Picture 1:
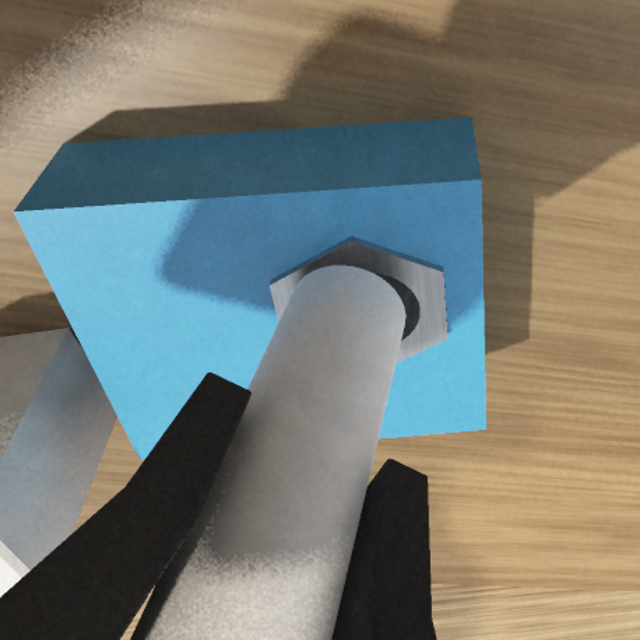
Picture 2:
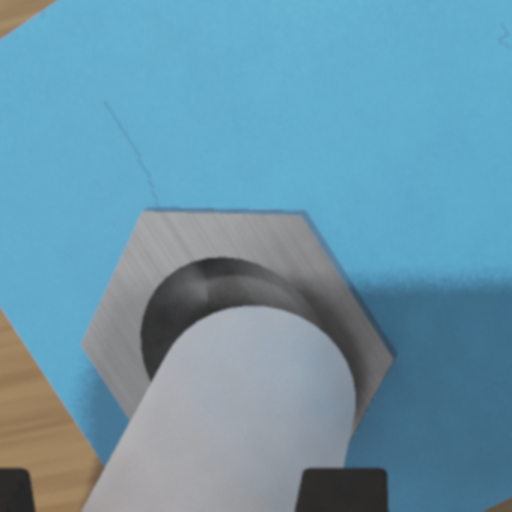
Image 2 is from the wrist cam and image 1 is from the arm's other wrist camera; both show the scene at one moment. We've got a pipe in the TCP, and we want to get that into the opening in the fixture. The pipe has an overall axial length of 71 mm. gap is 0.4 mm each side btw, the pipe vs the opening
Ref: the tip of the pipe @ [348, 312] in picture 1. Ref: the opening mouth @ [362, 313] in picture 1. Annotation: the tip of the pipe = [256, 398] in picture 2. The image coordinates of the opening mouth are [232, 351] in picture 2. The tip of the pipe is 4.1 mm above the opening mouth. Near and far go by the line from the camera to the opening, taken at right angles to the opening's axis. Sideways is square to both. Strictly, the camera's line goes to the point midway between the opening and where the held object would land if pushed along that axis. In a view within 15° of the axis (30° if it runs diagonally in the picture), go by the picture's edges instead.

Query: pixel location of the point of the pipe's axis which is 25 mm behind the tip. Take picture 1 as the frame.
[311, 417]
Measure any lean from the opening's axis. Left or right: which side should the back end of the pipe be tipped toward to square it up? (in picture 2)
Left
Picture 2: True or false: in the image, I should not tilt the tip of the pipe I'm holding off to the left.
True
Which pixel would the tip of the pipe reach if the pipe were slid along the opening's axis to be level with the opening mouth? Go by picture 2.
[269, 381]
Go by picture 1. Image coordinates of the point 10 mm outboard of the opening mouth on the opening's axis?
[360, 353]
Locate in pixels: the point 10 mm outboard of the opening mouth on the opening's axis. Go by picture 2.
[195, 394]
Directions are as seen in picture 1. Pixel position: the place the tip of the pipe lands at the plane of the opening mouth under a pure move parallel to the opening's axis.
[349, 296]
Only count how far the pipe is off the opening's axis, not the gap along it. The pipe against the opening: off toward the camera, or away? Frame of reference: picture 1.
toward the camera
